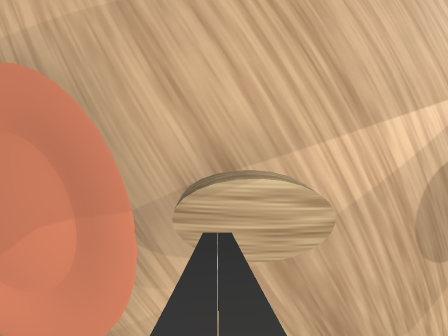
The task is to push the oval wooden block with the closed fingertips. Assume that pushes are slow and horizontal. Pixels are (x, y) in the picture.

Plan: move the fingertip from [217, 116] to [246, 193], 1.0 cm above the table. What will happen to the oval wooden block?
It slides along with almost no turn.
